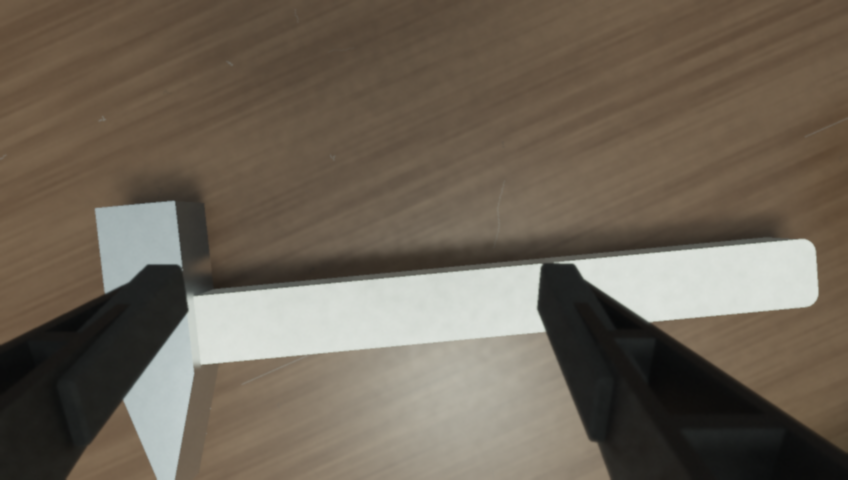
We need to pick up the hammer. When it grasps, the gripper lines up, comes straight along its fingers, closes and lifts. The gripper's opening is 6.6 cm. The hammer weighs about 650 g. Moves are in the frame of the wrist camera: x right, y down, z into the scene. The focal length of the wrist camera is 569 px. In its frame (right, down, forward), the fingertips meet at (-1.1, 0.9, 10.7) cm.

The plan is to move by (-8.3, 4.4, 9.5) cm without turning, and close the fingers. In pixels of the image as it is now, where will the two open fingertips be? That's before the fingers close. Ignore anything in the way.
(64, 390) and (251, 389)

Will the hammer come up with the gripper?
No.

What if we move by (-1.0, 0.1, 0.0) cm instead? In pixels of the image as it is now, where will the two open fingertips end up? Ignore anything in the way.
(135, 295) and (487, 294)

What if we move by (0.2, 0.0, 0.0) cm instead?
(197, 288) and (548, 287)

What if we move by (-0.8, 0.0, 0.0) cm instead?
(142, 288) and (494, 287)
